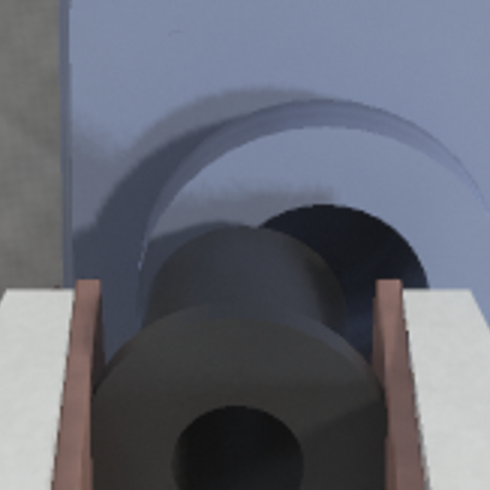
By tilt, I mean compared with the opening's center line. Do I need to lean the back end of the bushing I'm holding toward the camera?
Yes.
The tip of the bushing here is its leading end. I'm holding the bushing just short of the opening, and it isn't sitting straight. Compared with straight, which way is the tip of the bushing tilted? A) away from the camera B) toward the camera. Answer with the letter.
B
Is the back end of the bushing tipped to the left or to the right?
left
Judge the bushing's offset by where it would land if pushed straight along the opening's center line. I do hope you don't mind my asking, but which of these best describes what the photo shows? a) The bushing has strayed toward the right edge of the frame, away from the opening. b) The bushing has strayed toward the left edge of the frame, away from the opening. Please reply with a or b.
b
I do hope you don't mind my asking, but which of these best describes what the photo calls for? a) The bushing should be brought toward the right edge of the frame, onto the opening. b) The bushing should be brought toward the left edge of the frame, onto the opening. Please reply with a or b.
a
